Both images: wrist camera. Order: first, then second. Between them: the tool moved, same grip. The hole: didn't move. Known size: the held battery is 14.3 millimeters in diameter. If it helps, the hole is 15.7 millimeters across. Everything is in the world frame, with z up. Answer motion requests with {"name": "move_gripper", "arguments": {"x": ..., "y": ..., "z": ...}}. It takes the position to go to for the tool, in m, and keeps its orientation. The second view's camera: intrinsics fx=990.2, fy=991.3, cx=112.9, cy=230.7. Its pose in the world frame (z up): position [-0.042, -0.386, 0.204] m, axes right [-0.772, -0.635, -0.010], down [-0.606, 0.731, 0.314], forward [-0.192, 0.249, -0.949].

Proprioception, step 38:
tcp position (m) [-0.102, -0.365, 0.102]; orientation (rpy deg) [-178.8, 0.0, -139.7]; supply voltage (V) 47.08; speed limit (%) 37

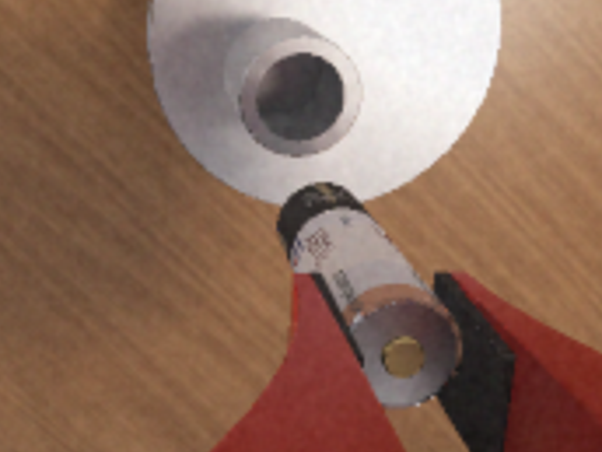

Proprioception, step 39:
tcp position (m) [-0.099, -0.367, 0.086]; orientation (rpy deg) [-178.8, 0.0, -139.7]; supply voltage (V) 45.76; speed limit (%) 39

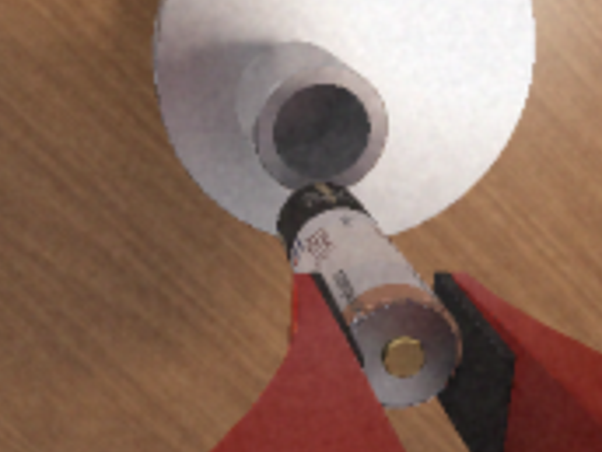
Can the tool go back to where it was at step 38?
{"name": "move_gripper", "arguments": {"x": -0.102, "y": -0.365, "z": 0.102}}
